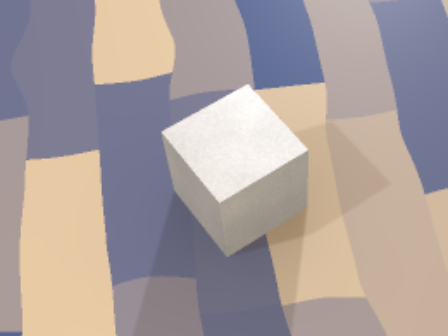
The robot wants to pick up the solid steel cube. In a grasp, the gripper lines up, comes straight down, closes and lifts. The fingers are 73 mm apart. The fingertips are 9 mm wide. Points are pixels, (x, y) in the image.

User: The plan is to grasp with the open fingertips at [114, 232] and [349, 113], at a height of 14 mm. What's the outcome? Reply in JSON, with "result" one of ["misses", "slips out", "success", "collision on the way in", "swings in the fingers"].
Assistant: {"result": "success"}
